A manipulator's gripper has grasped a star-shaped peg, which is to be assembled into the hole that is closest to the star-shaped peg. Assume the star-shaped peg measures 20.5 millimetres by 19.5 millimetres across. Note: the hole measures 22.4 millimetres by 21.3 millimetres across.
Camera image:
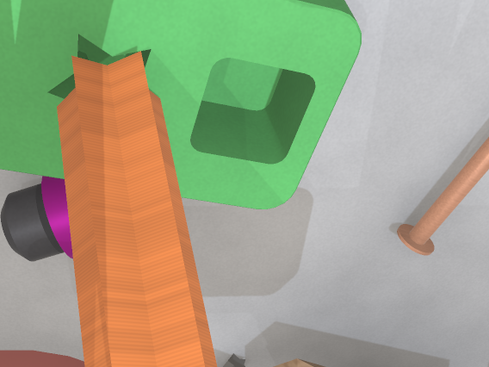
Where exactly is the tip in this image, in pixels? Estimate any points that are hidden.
(107, 86)
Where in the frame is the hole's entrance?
(106, 86)
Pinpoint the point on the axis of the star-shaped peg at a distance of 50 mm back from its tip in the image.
(144, 309)
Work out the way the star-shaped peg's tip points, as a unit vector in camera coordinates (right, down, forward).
[-0.17, -0.86, 0.48]
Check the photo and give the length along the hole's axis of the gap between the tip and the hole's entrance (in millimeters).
2.2 mm
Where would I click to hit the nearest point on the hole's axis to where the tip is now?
(106, 92)
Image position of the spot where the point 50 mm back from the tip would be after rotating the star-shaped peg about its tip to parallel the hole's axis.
(108, 264)
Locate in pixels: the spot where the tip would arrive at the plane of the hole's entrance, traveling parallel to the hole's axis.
(107, 80)
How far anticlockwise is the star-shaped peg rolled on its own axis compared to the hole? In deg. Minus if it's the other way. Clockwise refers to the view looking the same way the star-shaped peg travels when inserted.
+13
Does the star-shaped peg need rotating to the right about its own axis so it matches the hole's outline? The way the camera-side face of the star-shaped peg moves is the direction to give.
Yes
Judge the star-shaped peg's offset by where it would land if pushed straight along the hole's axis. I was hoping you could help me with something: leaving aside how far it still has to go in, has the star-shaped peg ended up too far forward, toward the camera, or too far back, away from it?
forward
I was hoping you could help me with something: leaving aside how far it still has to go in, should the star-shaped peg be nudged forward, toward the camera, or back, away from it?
back
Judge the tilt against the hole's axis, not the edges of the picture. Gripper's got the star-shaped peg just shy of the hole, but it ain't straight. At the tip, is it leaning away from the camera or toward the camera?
Toward
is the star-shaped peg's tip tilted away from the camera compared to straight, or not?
no
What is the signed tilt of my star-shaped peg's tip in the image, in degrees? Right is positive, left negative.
-6°
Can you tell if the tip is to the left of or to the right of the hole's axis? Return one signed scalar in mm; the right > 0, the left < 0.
+0.2
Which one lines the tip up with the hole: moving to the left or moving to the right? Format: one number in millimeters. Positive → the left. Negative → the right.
+0.2
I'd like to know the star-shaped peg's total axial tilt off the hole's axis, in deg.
15°
